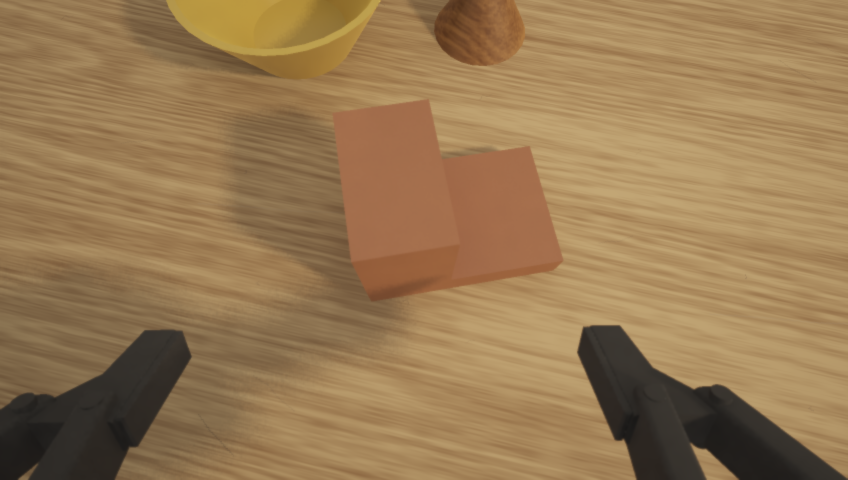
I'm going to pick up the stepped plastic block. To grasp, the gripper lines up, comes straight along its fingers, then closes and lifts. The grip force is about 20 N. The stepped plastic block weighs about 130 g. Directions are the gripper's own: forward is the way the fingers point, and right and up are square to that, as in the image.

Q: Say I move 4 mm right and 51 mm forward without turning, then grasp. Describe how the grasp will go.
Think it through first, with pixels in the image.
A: Open fingertips: (259, 248) and (547, 246)
Their height above the table: 29 mm
Way in: clear.
The fingers overlap it by 23 mm from their tips.
Width at the pads: 36 mm
Once gripped, the pads press on it about 5° from head-on.
Weight: about 130 g
Center of mass: (423, 212)
The pads can hold that.
Answer: It's held firmly, and lifts cleanly.

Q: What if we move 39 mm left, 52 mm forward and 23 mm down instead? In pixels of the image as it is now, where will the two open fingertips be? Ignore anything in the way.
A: (165, 296) and (434, 293)

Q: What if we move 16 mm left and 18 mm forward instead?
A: (164, 303) and (512, 299)
